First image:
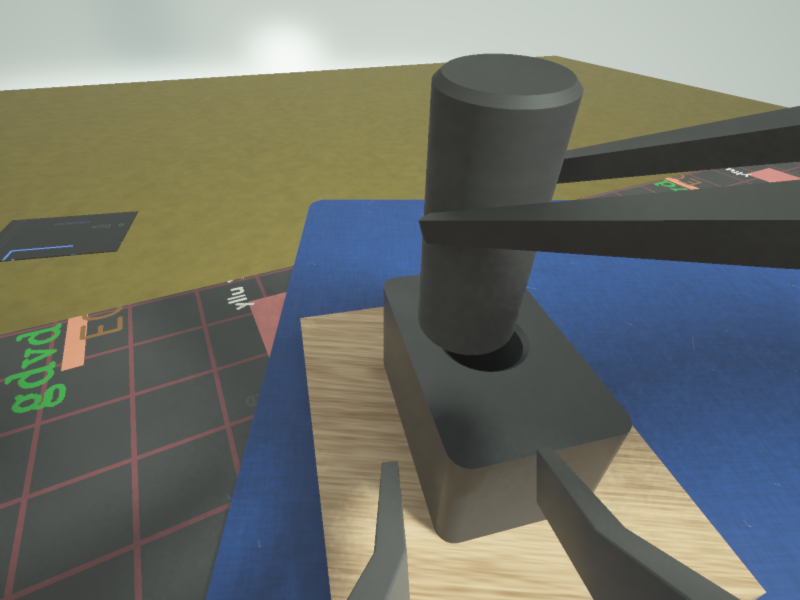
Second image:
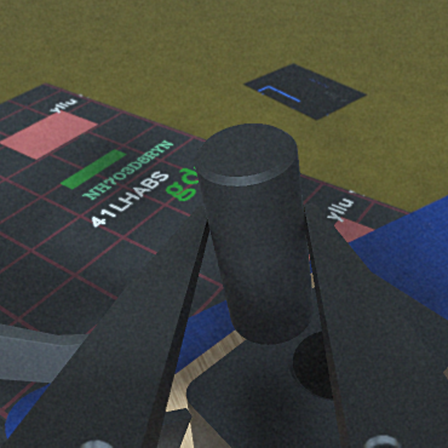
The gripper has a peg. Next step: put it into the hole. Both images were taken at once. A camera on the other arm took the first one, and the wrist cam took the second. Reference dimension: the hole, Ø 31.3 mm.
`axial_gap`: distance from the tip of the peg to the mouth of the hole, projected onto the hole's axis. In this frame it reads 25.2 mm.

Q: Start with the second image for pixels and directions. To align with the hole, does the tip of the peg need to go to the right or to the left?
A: Right
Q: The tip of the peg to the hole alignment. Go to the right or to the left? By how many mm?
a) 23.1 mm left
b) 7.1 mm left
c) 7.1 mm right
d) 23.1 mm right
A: d
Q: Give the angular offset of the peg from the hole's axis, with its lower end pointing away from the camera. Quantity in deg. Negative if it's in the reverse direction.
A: 3
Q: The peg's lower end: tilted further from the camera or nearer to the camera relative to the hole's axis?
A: Further
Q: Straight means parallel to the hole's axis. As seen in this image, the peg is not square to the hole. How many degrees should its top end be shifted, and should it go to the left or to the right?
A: 6 degrees, to the right
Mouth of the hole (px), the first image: (483, 338)
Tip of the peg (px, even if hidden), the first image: (465, 321)
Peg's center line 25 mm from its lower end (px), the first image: (475, 259)
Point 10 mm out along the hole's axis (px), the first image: (487, 318)
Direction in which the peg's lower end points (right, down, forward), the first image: [-0.01, 0.72, 0.69]
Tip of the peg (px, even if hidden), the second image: (272, 312)
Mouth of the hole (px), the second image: (333, 359)
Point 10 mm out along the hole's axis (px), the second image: (334, 342)
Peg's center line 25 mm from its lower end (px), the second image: (264, 263)
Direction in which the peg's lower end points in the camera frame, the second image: [0.11, 0.81, 0.58]
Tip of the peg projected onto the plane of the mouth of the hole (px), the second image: (273, 357)
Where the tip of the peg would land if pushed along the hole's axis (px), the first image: (456, 375)
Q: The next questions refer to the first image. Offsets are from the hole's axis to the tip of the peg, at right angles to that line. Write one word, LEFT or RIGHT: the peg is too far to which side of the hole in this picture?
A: LEFT
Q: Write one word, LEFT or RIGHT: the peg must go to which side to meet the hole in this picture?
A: RIGHT
